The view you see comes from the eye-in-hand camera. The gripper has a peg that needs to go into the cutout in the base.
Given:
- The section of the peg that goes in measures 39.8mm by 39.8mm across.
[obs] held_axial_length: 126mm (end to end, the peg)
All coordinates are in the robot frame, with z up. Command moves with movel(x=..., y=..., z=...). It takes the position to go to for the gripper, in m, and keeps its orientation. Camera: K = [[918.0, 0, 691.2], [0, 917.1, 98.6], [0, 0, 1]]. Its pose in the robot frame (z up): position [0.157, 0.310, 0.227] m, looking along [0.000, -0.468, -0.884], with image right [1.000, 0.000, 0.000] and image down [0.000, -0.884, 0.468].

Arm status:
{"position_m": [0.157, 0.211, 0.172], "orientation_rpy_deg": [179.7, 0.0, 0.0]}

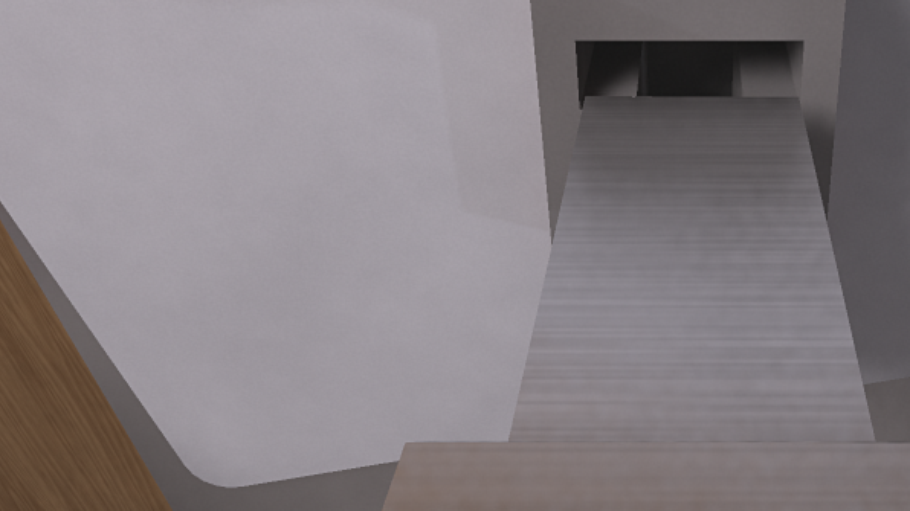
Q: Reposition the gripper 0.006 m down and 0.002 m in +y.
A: movel(x=0.157, y=0.213, z=0.166)
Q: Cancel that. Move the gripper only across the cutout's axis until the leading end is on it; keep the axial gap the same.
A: movel(x=0.157, y=0.216, z=0.172)
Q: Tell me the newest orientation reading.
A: [179.7, 0.0, 0.0]
